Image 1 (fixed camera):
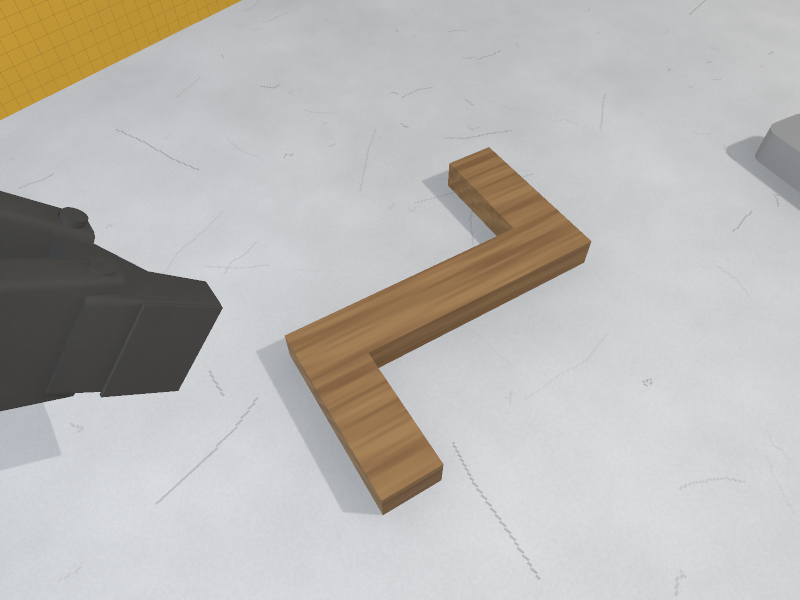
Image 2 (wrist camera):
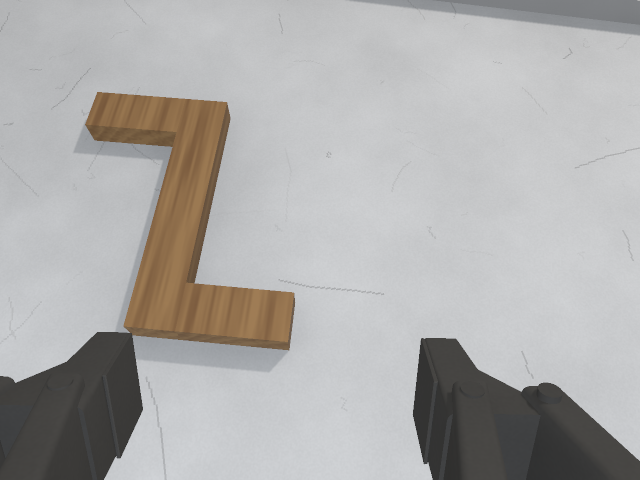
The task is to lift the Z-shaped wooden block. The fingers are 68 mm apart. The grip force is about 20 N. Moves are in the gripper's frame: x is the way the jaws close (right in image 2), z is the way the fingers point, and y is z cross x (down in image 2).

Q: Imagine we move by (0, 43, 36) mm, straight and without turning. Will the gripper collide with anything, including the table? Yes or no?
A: Yes

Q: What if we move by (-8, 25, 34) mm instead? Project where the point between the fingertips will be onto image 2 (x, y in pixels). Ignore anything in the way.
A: (263, 370)

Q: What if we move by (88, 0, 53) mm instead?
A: (550, 280)
